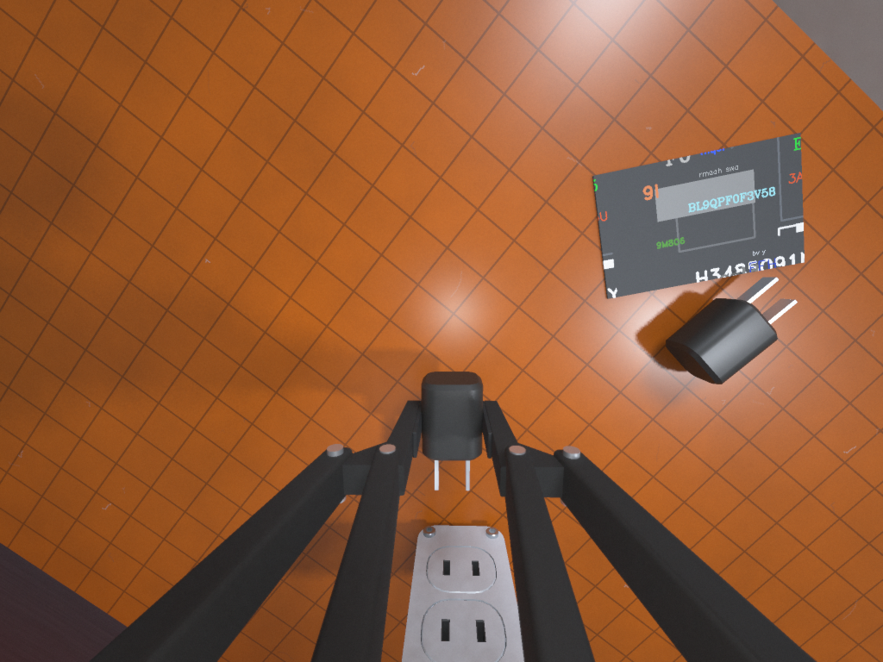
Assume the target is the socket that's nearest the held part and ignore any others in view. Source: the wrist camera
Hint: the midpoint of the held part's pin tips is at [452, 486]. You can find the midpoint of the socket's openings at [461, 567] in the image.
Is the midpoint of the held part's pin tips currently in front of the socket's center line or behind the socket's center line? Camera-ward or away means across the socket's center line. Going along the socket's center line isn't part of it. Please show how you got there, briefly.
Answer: Tip at [452, 486], socket at [461, 567]
Gap along the axis ≈ 39.5 mm
Pushed straight in, it lands at [452, 569]
Its miss has a component of 2.1 px toward the viewer
Scale that way ≈ 1.92 px/mm
Offset = 2.1 / 1.92 = 1.1 mm
Answer: In front
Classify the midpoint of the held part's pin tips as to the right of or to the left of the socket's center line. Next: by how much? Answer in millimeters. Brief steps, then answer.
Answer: Tip at [452, 486], socket at [461, 567]
Gap along the axis ≈ 39.5 mm
Pushed straight in, it lands at [452, 569]
Its miss has a component of 8.9 px to the left
Scale that way ≈ 2.29 px/mm
Offset = 8.9 / 2.29 = 3.9 mm
Answer: 3.9 mm left
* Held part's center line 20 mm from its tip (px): [452, 441]
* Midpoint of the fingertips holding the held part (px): [452, 410]
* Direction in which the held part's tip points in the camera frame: [0.01, 0.99, 0.16]
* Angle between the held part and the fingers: 90°
